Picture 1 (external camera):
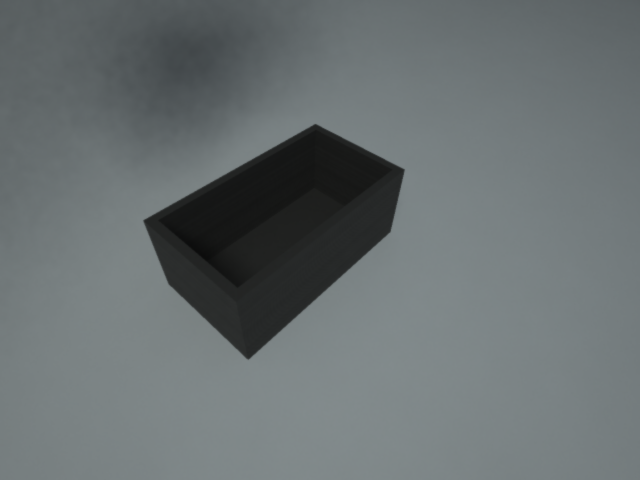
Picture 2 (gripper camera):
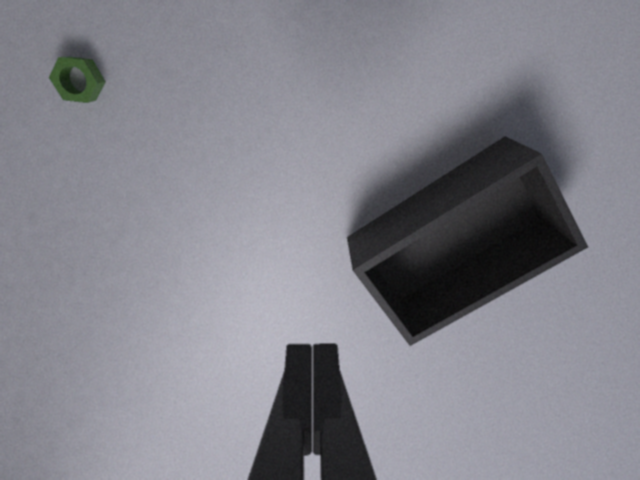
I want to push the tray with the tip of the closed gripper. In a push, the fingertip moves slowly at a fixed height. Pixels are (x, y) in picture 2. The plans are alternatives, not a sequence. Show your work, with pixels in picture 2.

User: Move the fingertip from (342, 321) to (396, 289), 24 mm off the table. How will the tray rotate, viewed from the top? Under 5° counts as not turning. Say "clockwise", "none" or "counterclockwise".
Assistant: Center of mass: (454, 238)
Looking along the push, its line passes 4 mm right of the center of mass.
That leaves almost no lever to turn it.
Answer: none

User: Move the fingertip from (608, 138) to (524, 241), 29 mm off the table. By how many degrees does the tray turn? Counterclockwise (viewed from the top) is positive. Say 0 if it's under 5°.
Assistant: Center of mass: (454, 238)
Looking along the push, its line passes 25 mm left of the center of mass.
Pushing on the left turns it clockwise.
Answer: -15

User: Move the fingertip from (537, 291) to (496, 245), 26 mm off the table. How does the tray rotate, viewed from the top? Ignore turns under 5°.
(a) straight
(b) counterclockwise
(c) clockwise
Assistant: Center of mass: (454, 238)
Looking along the push, its line passes 13 mm right of the center of mass.
Pushing on the right turns it counterclockwise.
Answer: b

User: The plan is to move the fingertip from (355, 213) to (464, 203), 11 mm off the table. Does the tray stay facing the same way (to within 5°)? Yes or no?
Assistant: Center of mass: (454, 238)
Looking along the push, its line passes 17 mm left of the center of mass.
Pushing on the left turns it clockwise.
Answer: No

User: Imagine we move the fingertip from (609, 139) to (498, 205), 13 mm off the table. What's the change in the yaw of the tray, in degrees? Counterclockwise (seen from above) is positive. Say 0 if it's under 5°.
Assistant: Center of mass: (454, 238)
Looking along the push, its line passes 1 mm right of the center of mass.
That leaves almost no lever to turn it.
Answer: 0

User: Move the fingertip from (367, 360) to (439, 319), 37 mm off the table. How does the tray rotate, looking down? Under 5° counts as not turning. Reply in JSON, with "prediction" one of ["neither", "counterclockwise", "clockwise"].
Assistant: Center of mass: (454, 238)
Looking along the push, its line passes 25 mm right of the center of mass.
Pushing on the right turns it counterclockwise.
Answer: {"prediction": "counterclockwise"}

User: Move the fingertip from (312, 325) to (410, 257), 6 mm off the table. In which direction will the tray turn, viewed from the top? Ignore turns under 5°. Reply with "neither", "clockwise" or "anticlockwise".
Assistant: Center of mass: (454, 238)
The line of the push goes through the center of mass.
That leaves almost no lever to turn it.
Answer: neither

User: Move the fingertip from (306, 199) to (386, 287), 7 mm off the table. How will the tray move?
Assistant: Center of mass: (454, 238)
Looking along the push, its line passes 48 mm right of the center of mass.
Pushing on the right turns it counterclockwise.
Answer: It slides, and turns counterclockwise by about 35° (seen from above).
